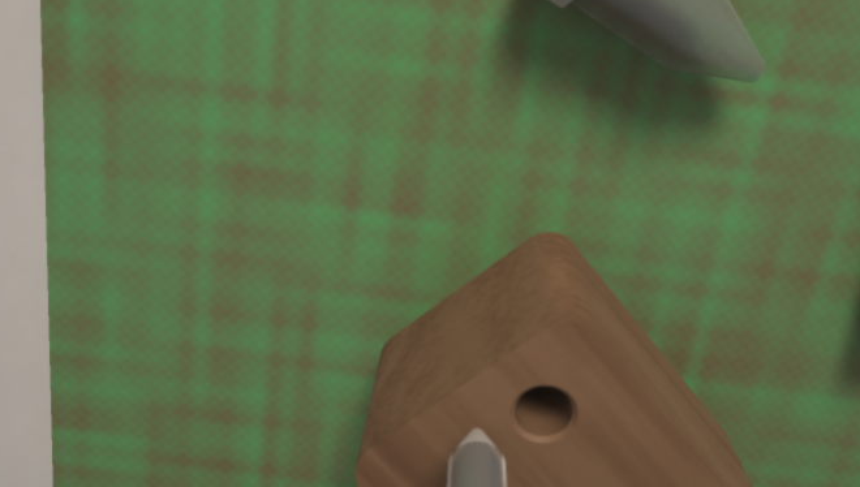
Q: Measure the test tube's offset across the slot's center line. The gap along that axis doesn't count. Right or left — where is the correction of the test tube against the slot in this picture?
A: Right
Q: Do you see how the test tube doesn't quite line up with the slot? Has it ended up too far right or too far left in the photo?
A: It's ended up too far left.
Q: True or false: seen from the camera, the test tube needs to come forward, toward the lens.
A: True
